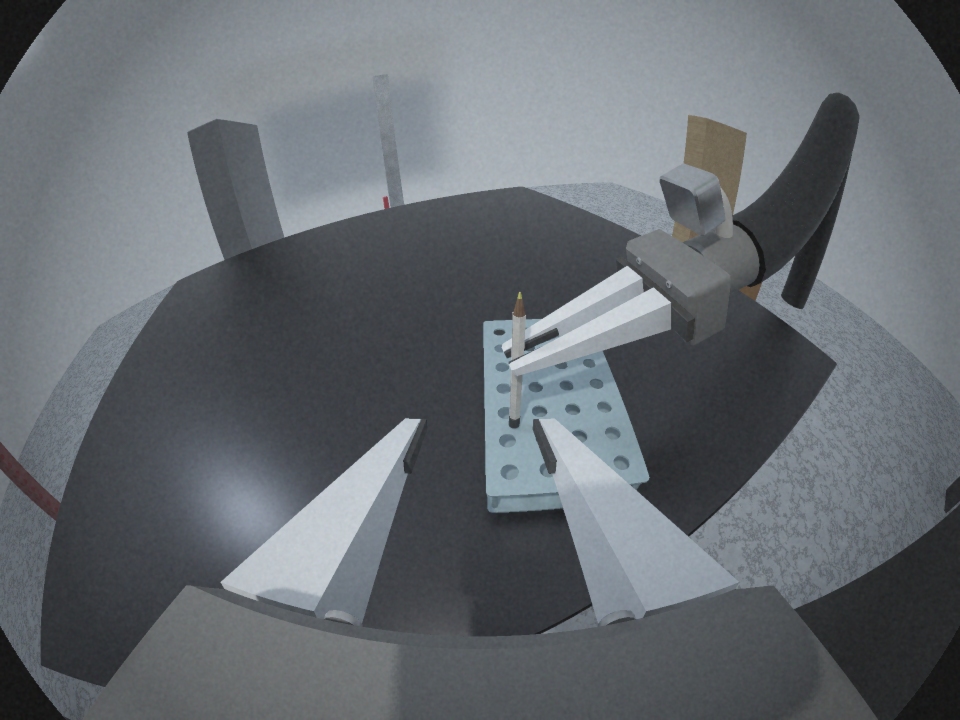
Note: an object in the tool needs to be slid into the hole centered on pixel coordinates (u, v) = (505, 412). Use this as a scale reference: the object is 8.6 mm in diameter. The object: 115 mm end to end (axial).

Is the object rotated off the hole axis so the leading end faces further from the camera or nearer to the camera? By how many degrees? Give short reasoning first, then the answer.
If it were straight, the object would be seen about 38° from end-on
It's seen about 40° from end-on
Its rear end leans 40 - 38 = 2° further from the camera, so its leading end points nearer to the camera
=> 2° nearer
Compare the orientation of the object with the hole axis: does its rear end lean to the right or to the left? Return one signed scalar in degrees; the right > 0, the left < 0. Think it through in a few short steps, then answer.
Leading end at [514, 425]
50 mm back along its center line: [516, 377]
If it were straight, that would be at [515, 378]
The difference has a component of 1.3 px to the right
At about 1.48 px/mm, that's 1.3 / 1.48 = 0.9 mm
Its rear end leans asin(0.9 / 50) = 1° that way, so its leading end points to the left
=> 1
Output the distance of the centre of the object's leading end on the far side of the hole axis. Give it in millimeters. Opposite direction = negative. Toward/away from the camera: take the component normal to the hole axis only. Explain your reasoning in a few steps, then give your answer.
Leading end at [514, 425], hole at [505, 412]
Gap along the axis ≈ 1.2 mm
Pushed straight in, it lands at [514, 426]
Its miss has a component of 13.3 px nearer to the camera
Scale that way ≈ 0.97 px/mm
Offset = 13.3 / 0.97 = 13.7 mm
=> -13.7
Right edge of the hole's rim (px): [513, 412]
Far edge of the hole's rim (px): [505, 406]
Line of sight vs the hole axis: 40°
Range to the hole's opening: 27.7 cm
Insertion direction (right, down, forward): [0.05, 0.76, 0.65]
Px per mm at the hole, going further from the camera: 0.9
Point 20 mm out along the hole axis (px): [505, 395]
